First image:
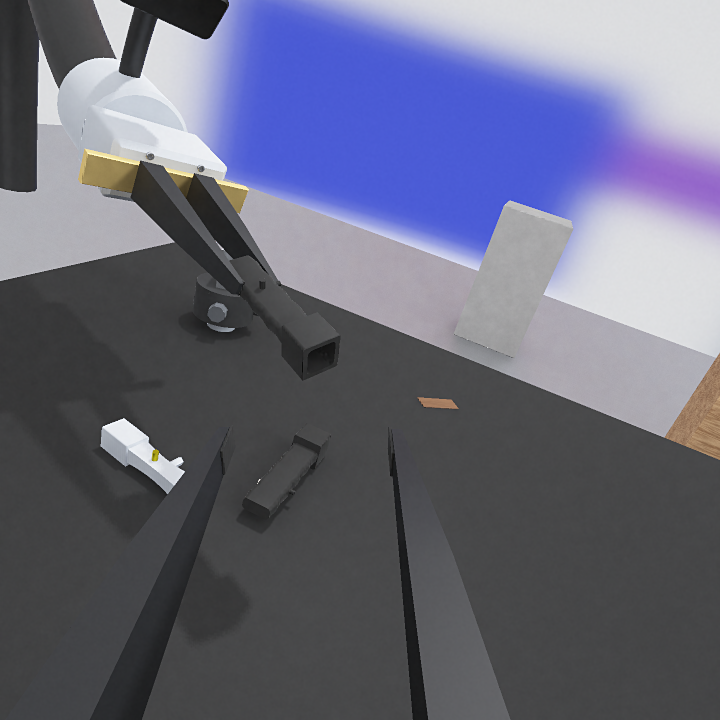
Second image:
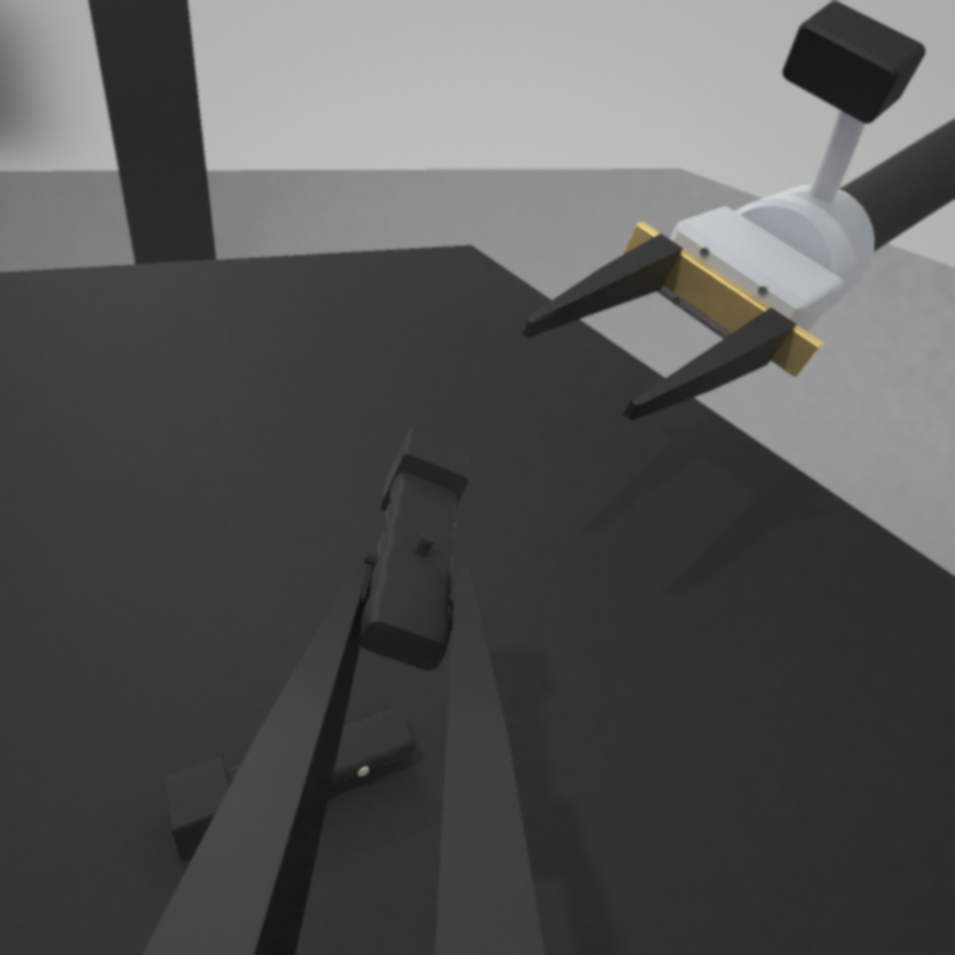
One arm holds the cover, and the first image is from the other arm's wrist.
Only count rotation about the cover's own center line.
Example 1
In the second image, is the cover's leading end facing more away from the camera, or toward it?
away
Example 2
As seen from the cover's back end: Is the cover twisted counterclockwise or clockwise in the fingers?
clockwise
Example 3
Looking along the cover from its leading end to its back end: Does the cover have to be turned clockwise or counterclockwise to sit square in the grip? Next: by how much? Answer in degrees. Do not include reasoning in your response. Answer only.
24° clockwise
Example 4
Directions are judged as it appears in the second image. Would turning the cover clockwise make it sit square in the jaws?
no
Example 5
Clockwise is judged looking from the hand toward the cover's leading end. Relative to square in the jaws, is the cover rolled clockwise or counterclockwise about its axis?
clockwise
